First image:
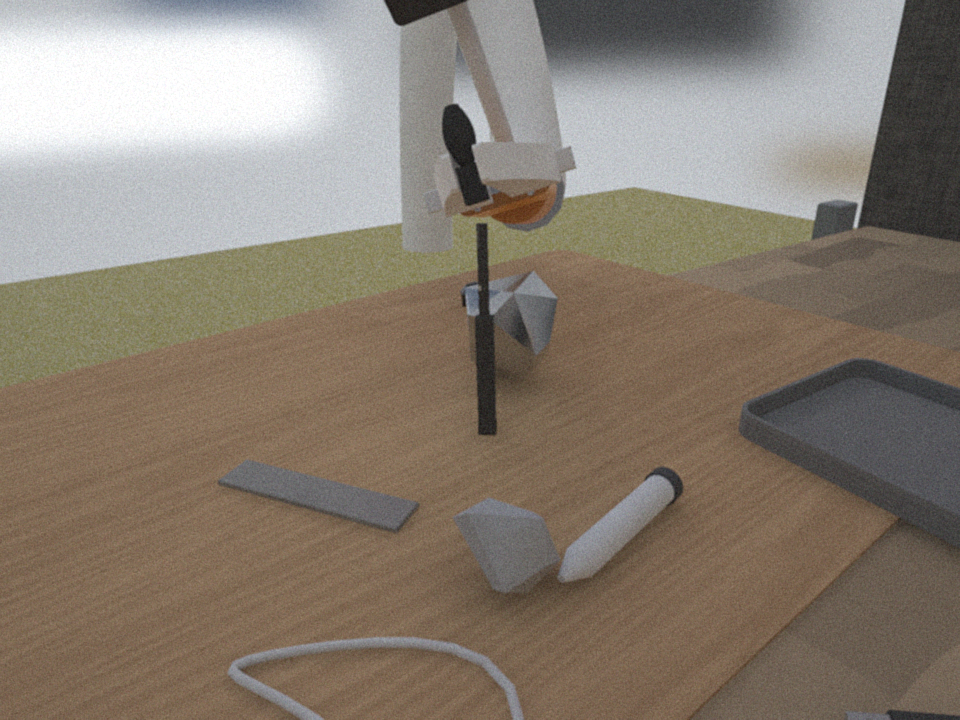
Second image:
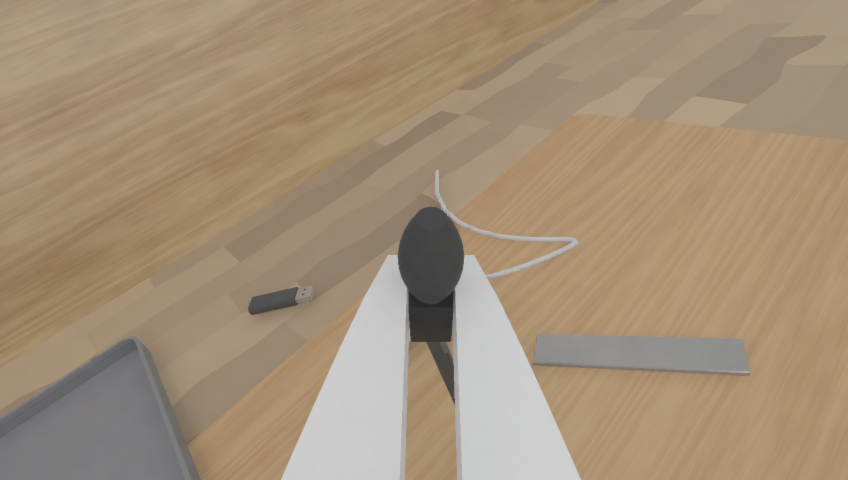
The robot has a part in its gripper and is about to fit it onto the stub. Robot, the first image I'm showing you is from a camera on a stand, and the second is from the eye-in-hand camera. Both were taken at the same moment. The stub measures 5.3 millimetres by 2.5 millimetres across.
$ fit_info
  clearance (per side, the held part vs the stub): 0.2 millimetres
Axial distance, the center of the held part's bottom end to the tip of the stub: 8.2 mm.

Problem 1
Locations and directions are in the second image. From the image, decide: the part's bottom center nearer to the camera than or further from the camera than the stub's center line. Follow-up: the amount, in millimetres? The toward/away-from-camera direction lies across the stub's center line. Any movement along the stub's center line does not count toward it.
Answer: nearer, 8.7 mm
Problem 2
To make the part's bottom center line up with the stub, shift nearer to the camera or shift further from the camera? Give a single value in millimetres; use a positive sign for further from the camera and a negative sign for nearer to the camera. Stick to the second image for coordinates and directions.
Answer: +8.7
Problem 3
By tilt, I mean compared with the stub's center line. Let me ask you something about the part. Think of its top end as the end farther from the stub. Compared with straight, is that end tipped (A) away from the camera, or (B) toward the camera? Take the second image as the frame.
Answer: B
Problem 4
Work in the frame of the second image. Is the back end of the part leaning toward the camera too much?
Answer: Yes
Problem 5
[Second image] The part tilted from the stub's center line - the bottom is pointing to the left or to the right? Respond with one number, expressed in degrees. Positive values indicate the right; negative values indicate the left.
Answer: -11
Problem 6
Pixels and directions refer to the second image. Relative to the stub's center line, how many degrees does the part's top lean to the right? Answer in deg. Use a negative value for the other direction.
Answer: +11
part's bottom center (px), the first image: [477, 202]
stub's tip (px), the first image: [481, 223]
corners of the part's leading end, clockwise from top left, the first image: [464, 205], [487, 198], [490, 199], [468, 206]
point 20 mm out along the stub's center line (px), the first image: [480, 180]
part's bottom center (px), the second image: [430, 328]
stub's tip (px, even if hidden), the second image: [430, 328]
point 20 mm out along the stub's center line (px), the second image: [409, 280]
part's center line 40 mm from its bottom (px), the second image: [430, 236]
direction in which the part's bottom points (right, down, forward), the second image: [0.00, 0.63, 0.78]
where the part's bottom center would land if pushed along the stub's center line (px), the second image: [439, 347]
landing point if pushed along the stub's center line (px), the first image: [478, 219]
